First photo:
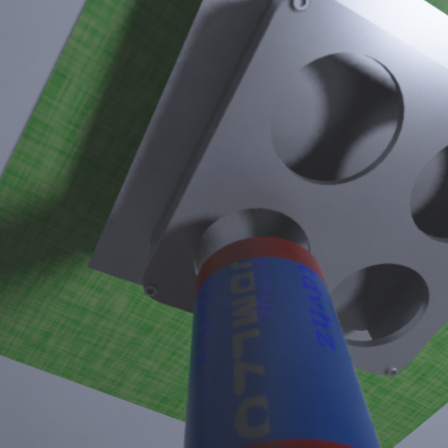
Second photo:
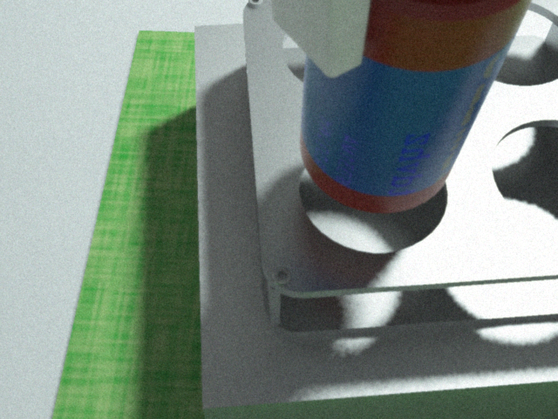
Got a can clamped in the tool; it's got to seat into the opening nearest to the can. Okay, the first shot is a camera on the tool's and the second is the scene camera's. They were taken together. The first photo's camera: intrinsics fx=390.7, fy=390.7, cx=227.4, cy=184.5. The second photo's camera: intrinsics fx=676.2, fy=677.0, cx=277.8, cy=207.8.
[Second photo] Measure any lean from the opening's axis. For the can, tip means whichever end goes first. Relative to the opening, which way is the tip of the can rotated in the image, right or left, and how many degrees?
Left, 1.7 degrees

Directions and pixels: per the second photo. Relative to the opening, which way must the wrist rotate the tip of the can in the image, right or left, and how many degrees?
Right, 1.7 degrees

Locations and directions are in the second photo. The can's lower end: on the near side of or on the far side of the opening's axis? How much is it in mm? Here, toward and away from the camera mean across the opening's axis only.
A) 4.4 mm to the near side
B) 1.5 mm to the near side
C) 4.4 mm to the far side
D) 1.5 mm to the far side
D

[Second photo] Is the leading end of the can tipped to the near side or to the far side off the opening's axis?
far side

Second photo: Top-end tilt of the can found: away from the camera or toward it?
The top end is tilted 5.8° toward the camera.
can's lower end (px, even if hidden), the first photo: [259, 284]
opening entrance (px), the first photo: [252, 260]
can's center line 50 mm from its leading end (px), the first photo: [276, 422]
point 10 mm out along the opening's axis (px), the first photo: [256, 274]
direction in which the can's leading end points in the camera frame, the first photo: [-0.02, -0.50, 0.87]
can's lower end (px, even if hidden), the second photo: [375, 147]
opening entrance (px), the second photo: [373, 187]
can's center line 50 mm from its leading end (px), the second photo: [405, 36]
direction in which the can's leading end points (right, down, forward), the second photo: [-0.01, 0.46, 0.89]
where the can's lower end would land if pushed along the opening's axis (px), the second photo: [368, 182]
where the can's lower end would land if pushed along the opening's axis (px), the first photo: [252, 255]

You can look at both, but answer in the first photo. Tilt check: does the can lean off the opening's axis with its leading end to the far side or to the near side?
near side

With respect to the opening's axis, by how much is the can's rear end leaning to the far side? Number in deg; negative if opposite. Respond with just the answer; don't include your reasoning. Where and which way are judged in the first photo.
4.6
